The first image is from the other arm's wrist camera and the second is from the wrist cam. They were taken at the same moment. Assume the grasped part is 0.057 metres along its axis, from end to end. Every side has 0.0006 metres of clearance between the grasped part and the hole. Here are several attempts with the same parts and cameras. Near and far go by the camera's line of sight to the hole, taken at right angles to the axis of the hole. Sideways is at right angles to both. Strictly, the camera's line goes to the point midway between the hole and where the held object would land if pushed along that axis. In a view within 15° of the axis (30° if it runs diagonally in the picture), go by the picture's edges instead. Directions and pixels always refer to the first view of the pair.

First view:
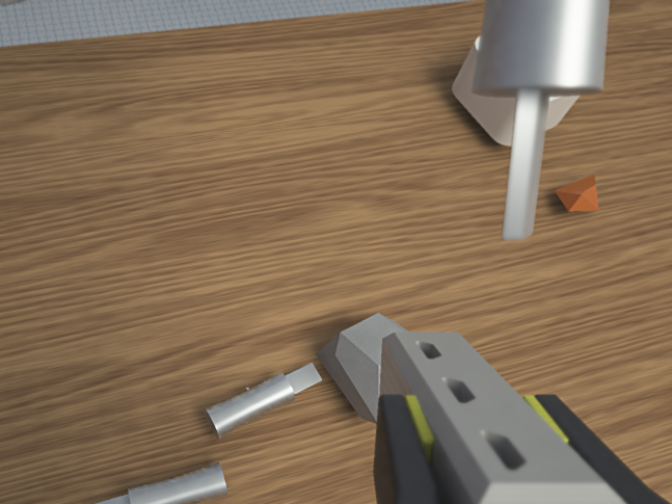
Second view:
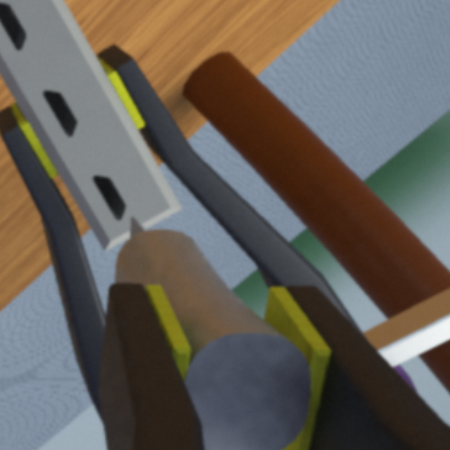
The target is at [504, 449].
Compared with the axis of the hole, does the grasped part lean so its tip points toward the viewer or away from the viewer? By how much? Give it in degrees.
Toward, 0.4 deg

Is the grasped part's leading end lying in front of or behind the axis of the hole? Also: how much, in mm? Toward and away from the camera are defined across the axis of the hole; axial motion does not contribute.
In front, 0.7 mm

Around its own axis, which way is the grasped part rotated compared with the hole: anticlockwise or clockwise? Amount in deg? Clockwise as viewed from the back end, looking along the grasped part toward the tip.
Clockwise, 31.7 deg

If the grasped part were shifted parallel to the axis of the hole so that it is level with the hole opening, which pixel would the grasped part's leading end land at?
[495, 449]

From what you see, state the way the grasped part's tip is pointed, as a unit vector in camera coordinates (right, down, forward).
[-0.01, 0.96, 0.26]

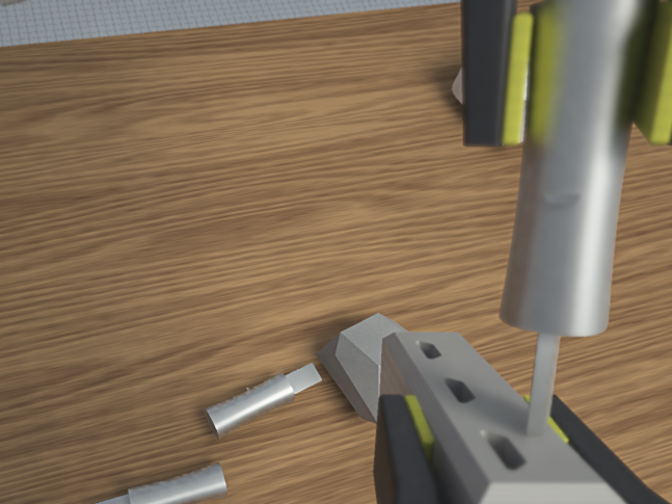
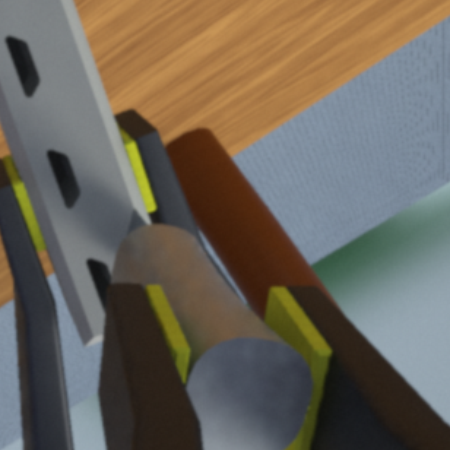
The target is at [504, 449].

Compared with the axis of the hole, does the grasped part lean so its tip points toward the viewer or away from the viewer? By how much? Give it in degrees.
Away, 3.2 deg

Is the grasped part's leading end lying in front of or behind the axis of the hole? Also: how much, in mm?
Behind, 9.5 mm

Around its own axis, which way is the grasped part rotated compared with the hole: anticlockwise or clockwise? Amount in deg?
Clockwise, 30.9 deg

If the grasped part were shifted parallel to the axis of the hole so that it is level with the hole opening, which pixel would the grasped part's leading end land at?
[538, 426]

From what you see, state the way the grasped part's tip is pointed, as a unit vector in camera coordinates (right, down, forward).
[0.02, 0.95, 0.32]

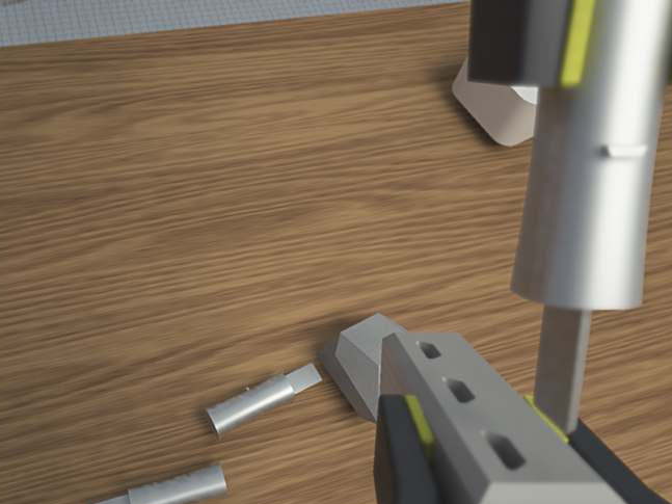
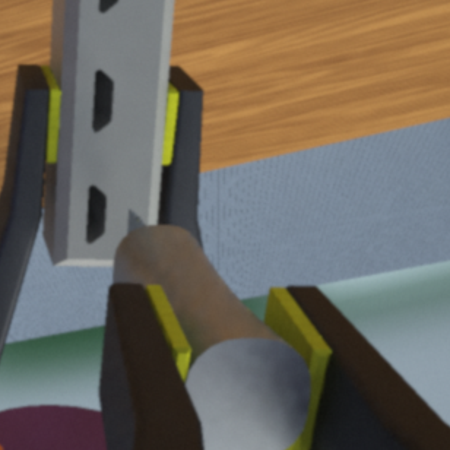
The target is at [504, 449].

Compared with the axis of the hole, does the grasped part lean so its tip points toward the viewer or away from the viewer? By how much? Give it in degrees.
Toward, 1.0 deg

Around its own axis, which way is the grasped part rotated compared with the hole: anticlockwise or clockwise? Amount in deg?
0.0 deg

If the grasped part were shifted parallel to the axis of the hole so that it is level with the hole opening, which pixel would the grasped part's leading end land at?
[550, 456]

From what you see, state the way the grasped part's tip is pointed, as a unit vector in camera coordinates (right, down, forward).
[0.00, 0.97, 0.25]
